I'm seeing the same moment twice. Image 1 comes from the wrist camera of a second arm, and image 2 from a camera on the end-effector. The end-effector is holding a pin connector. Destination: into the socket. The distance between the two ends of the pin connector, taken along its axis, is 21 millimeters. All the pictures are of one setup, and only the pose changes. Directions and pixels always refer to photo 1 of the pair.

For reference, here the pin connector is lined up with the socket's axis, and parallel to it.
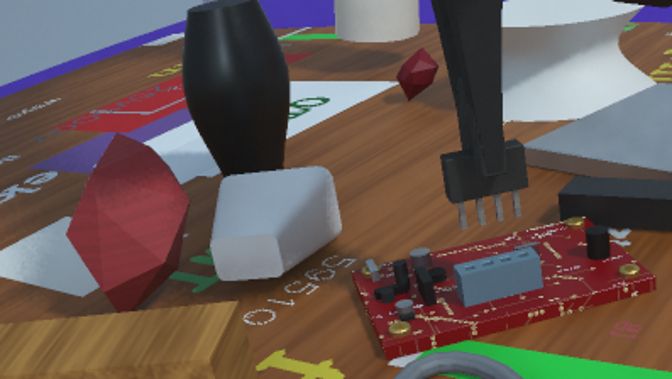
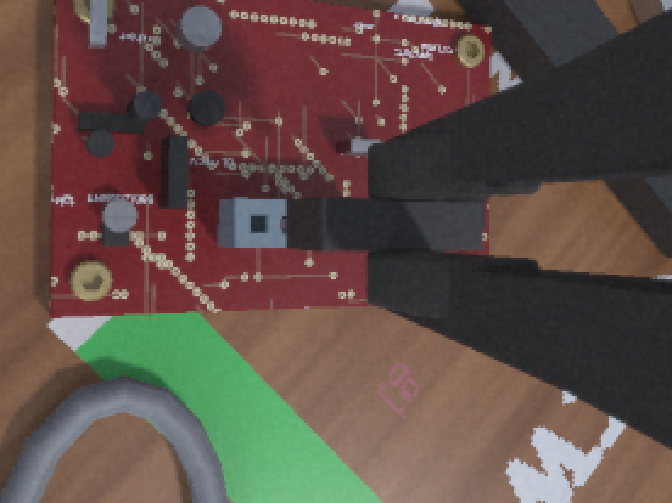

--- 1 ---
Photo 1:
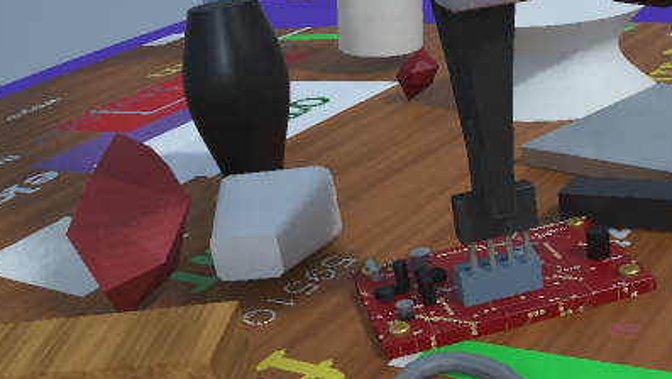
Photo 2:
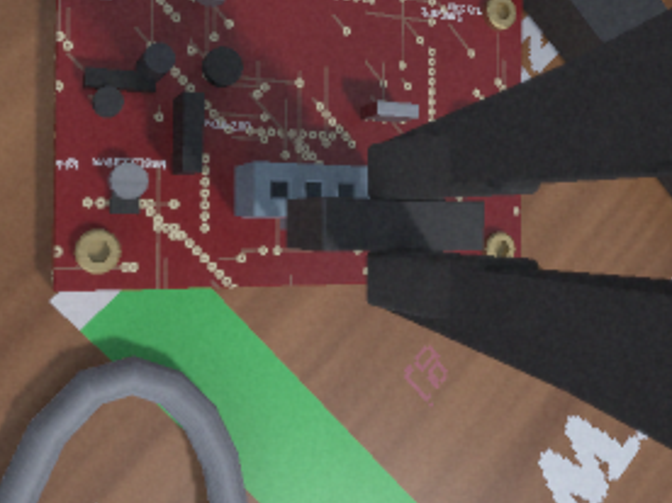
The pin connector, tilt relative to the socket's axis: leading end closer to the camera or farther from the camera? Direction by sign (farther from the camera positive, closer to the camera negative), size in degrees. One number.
0
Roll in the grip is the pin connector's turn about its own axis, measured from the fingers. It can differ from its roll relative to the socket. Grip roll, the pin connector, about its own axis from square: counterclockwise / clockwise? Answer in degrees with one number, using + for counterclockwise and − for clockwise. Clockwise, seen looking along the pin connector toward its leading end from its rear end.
0
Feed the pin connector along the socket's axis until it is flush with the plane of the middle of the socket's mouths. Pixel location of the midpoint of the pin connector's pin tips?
[502, 267]
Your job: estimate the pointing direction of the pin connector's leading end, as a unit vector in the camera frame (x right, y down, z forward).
[0.09, 0.92, 0.38]

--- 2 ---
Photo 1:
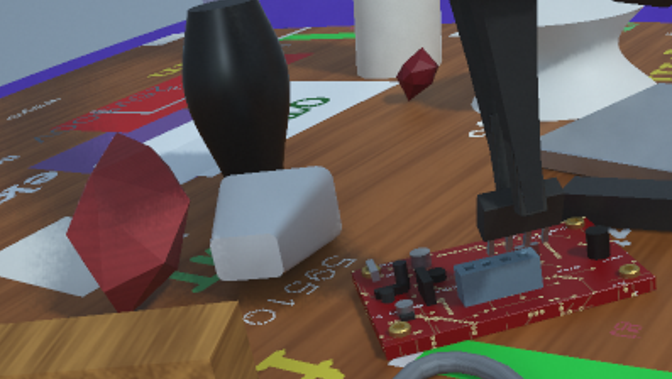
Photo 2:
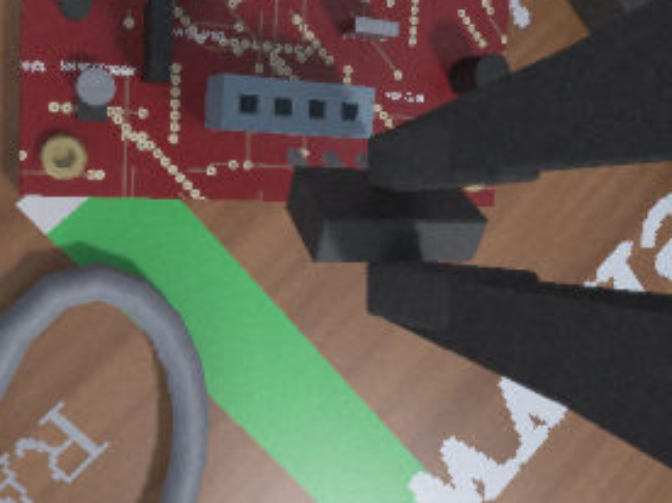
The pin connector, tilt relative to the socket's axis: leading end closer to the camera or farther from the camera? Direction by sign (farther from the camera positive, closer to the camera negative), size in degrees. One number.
26
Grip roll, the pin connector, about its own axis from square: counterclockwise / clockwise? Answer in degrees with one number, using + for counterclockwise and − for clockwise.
0
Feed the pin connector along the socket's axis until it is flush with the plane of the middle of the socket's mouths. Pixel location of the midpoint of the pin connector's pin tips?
[519, 265]
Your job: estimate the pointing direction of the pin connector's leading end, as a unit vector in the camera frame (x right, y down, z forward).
[-0.08, 0.68, 0.73]

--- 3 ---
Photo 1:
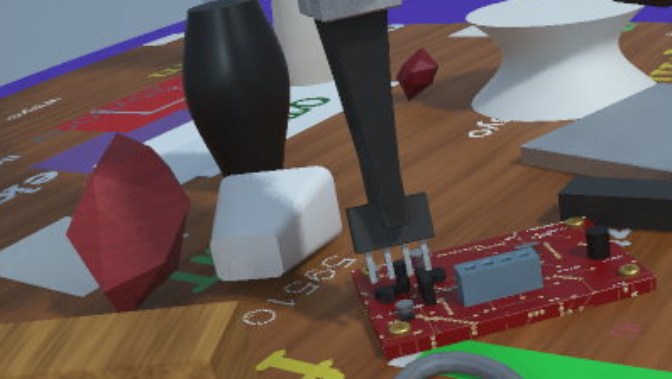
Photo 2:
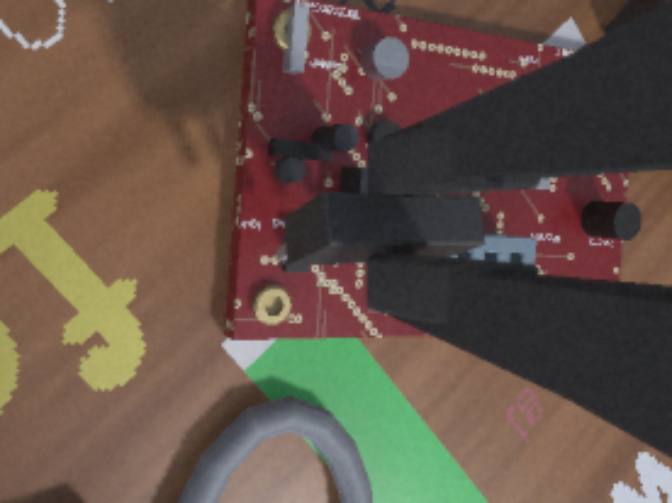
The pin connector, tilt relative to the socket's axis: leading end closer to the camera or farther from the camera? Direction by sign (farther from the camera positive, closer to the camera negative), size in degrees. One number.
-17
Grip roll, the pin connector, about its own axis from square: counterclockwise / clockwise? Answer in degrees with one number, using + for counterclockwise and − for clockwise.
0
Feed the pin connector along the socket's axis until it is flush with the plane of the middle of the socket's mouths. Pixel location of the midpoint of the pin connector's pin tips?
[402, 283]
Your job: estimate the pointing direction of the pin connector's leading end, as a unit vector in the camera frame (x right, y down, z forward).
[0.19, 0.98, 0.09]

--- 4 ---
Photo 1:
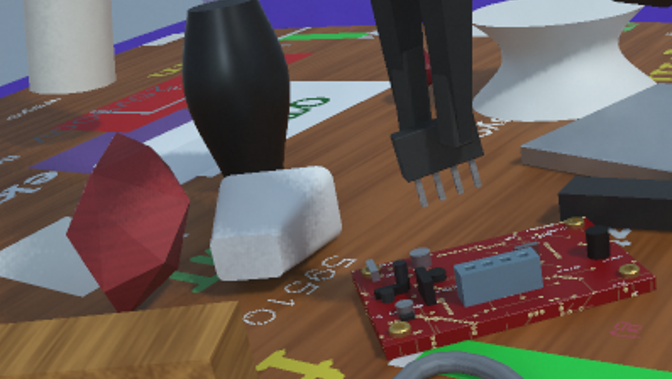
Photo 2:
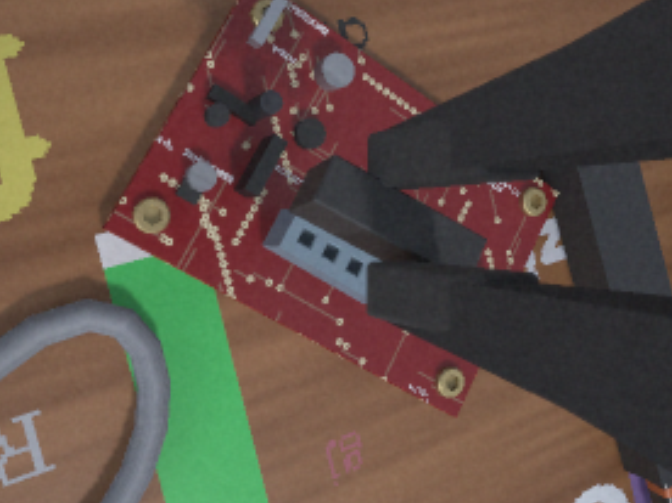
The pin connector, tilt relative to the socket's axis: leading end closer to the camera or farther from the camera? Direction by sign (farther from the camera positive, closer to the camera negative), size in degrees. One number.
0
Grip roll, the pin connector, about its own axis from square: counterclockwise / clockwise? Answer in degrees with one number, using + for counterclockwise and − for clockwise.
-27
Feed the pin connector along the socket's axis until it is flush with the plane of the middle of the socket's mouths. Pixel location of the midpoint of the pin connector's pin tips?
[462, 269]
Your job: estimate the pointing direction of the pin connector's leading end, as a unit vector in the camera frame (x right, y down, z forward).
[0.22, 0.89, 0.39]
